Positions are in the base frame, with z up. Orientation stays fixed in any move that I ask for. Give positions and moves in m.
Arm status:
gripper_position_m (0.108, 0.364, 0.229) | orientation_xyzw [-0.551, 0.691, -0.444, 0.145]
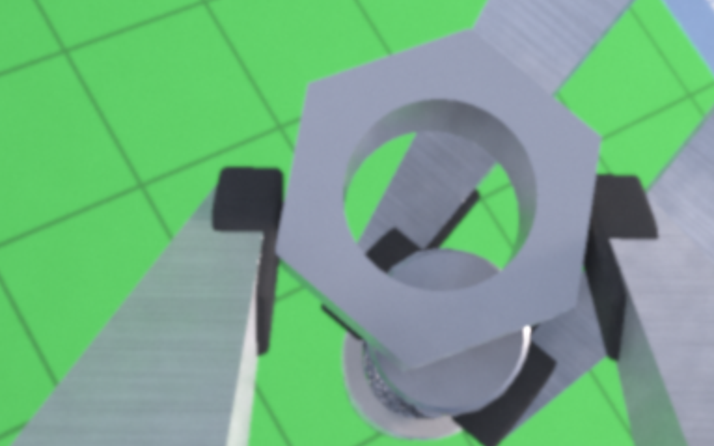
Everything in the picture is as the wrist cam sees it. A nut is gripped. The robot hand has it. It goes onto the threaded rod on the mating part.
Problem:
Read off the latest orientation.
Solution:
[-0.551, 0.691, -0.444, 0.145]
